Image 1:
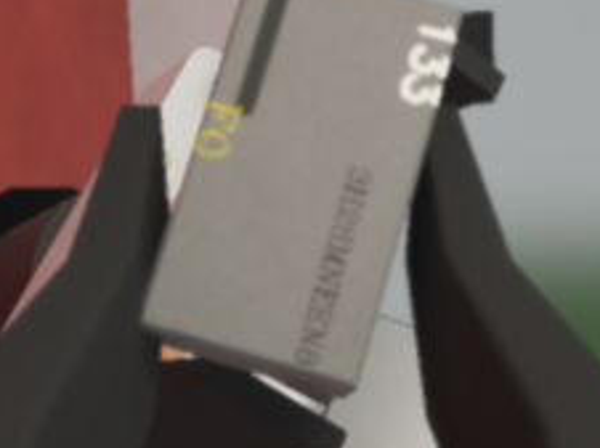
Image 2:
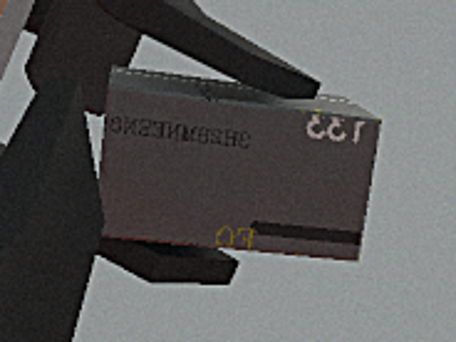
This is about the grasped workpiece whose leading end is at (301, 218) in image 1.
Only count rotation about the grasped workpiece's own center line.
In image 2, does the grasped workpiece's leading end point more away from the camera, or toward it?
toward
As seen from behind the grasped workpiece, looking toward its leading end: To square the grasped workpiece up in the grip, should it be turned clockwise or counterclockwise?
counterclockwise
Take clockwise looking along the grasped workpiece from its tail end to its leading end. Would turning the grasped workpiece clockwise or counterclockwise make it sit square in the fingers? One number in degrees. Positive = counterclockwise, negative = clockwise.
16
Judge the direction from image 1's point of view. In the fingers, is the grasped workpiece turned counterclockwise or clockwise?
clockwise
